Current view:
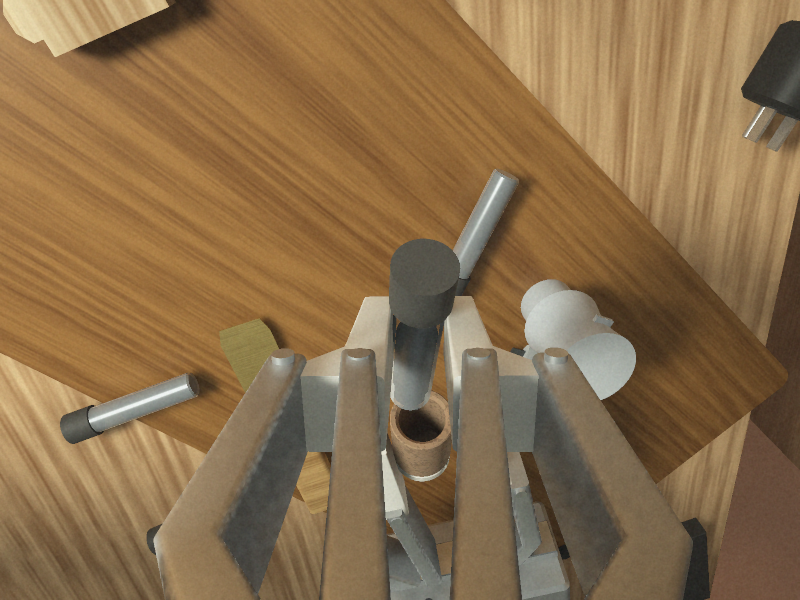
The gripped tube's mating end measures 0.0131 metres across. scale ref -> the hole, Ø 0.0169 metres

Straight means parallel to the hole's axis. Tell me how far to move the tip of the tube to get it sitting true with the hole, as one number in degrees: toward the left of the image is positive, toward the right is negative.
-4°
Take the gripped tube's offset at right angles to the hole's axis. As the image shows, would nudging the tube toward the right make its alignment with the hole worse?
No
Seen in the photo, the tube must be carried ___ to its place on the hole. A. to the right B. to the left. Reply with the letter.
A
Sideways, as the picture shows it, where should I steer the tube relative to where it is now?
Further right
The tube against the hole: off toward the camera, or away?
toward the camera
